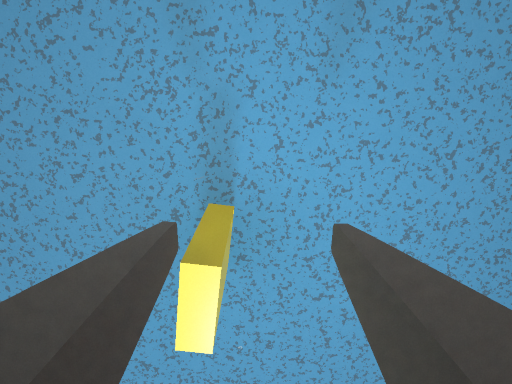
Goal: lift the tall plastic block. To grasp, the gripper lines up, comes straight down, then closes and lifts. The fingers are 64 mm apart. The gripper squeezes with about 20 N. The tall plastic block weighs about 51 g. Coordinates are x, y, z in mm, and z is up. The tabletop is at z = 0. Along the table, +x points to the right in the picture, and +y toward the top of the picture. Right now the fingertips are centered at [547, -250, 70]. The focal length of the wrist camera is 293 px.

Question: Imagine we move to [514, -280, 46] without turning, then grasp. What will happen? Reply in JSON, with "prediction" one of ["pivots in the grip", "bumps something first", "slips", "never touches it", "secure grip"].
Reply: {"prediction": "secure grip"}

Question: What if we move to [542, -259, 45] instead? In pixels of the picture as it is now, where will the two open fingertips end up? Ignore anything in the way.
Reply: [181, 229] and [307, 230]

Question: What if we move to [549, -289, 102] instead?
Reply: [168, 375] and [351, 377]
